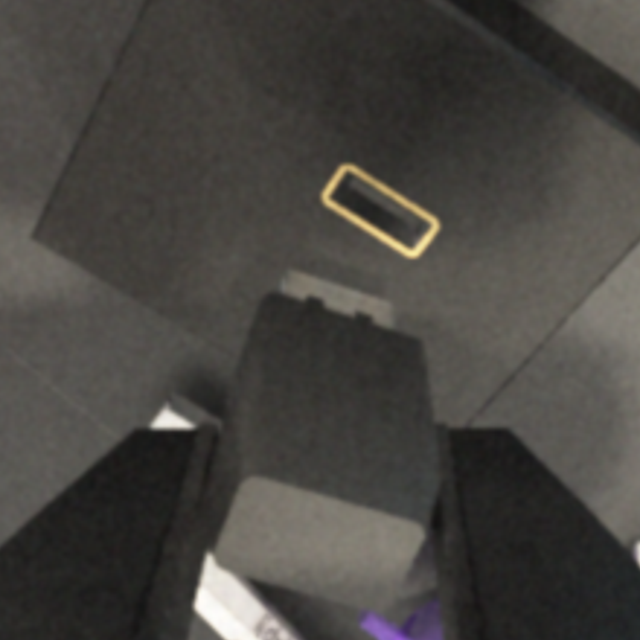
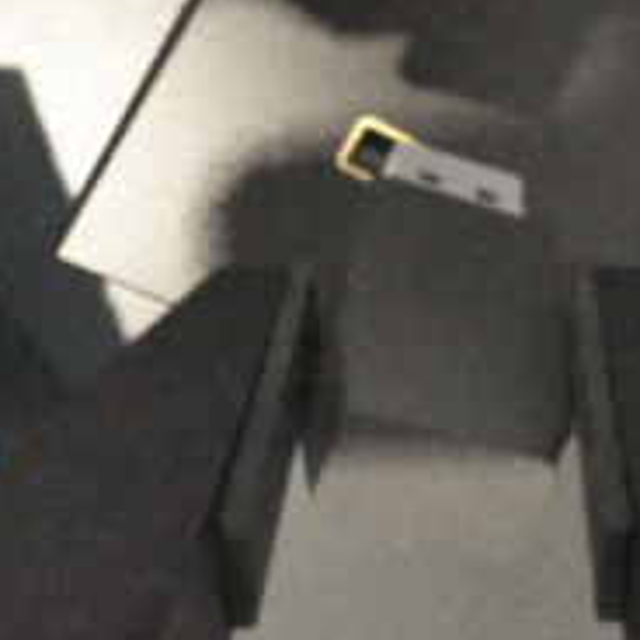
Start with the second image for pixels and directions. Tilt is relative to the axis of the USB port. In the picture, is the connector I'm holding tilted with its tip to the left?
No
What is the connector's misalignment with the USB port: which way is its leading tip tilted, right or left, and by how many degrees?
Right, 11 degrees
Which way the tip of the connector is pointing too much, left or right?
It points too much to the right.
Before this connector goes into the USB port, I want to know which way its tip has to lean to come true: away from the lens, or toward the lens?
Away from the lens
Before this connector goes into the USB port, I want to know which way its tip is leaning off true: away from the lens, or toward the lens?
Toward the lens
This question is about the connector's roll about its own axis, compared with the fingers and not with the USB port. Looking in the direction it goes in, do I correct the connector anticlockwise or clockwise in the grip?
anticlockwise
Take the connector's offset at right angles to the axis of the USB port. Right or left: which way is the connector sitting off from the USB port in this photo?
right
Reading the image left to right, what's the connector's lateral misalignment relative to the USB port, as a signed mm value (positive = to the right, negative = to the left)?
+3.9 mm
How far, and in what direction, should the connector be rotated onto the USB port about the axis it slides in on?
11 degrees clockwise
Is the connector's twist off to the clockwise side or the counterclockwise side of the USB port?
counterclockwise
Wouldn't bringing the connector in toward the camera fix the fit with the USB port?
No
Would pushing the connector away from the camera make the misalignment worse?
No
